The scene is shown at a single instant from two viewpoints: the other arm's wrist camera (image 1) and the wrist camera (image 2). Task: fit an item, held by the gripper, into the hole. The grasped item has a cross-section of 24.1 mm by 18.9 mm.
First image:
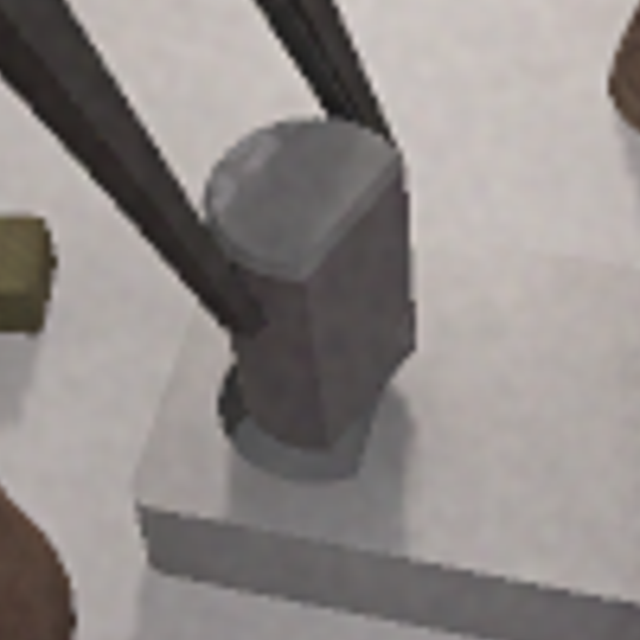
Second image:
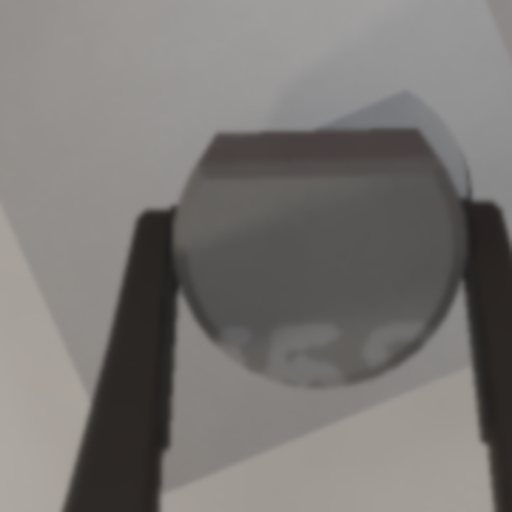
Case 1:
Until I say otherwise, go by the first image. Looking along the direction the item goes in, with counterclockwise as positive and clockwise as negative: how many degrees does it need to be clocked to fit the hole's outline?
22°
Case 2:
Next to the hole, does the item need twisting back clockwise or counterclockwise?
counterclockwise
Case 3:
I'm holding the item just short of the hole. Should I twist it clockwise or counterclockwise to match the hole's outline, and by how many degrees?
Counterclockwise, 22 degrees.
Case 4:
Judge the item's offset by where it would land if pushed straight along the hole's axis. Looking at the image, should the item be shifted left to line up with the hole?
Yes
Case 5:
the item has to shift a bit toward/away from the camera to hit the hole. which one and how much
toward, 1.2 mm
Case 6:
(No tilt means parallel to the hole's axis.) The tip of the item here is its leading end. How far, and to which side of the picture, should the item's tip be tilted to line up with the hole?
2° to the left
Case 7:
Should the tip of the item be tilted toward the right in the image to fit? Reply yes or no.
no
